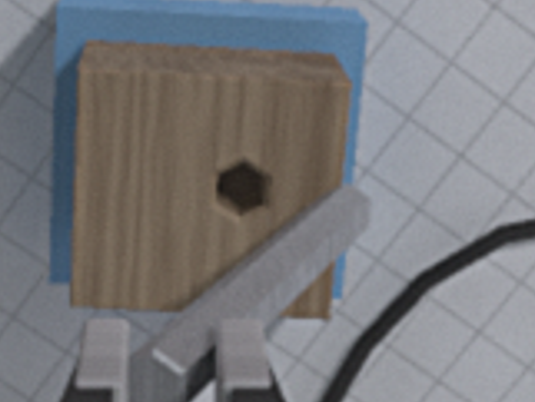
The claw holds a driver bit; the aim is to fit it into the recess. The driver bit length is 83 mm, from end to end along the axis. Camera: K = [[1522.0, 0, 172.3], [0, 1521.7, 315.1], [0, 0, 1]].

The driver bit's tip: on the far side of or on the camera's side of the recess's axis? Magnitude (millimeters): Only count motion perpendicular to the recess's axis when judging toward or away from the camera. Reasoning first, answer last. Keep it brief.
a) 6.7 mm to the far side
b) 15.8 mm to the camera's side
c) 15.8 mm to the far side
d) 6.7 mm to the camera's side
Tip at (347, 208), recess at (240, 191)
Gap along the axis ≈ 4.5 mm
Pushed straight in, it lands at (344, 201)
Its miss has a component of 39.3 px away from the camera
Scale that way ≈ 5.84 px/mm
Offset = 39.3 / 5.84 = 6.7 mm
Final answer: a
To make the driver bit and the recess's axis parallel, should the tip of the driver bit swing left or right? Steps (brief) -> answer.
Tip at (347, 208)
50 mm back along its center line: (246, 300)
If it were straight, that would be at (388, 309)
The difference has a component of 134.2 px left
At about 7.57 px/mm, that's 134.2 / 7.57 = 17.7 mm
Its back end leans asin(17.7 / 50) = 21° that way, so its tip points right
Final answer: left
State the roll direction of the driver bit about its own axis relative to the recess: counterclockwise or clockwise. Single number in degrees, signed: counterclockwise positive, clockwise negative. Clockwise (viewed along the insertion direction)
+3
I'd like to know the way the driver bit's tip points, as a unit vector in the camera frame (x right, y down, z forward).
[0.37, -0.31, 0.88]
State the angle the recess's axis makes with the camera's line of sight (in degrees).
15°
